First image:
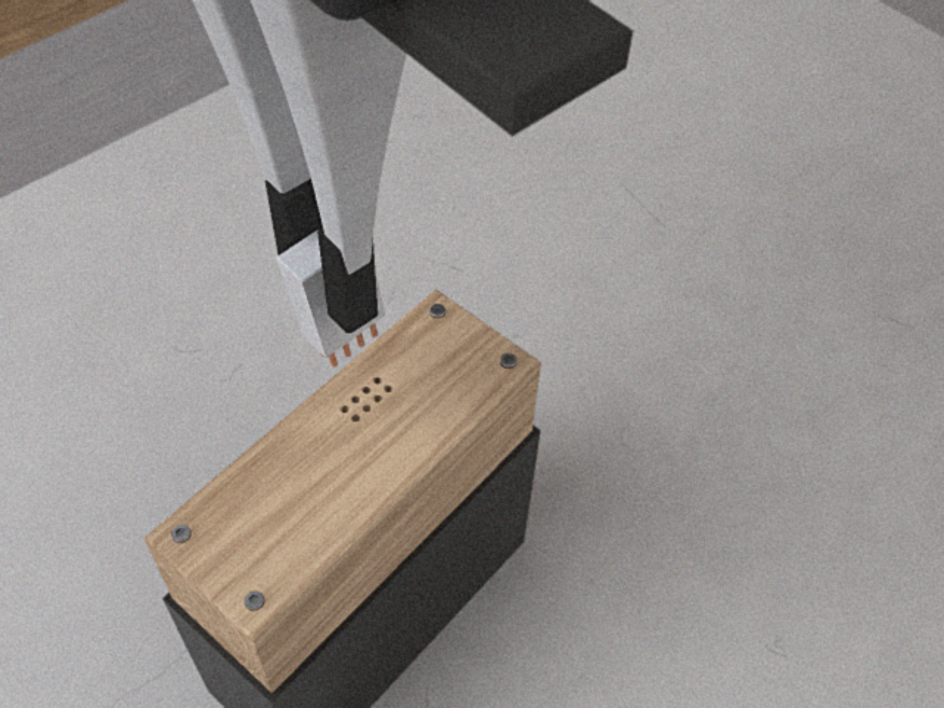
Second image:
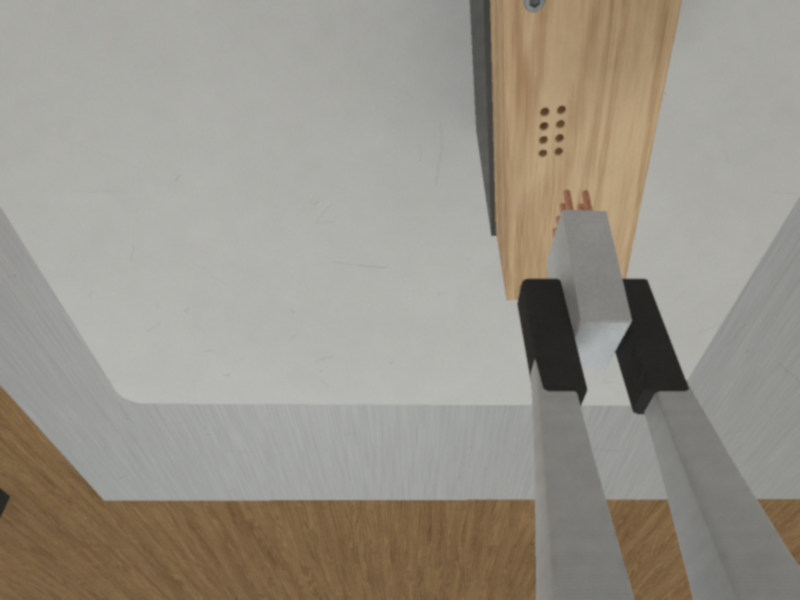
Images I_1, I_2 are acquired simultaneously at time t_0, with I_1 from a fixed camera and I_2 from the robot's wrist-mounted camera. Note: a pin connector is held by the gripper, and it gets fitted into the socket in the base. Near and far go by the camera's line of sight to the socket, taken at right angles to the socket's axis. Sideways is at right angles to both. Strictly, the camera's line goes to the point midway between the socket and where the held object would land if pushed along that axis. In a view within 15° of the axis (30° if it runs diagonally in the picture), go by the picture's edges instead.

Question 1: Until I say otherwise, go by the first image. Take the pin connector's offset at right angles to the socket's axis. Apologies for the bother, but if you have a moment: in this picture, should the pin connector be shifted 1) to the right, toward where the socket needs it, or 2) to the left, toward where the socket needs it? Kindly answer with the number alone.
1
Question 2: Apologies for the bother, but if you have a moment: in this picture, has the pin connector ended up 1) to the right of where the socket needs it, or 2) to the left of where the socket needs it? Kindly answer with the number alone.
2
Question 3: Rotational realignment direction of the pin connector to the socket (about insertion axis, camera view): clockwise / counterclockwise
counterclockwise
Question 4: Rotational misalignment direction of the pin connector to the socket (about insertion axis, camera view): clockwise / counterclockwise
clockwise
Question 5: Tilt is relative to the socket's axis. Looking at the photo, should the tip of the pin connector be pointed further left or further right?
It should be pointed further left.
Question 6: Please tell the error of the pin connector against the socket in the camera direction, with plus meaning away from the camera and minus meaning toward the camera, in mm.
-2.0 mm
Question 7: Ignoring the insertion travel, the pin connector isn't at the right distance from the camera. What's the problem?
It's too close to the camera.
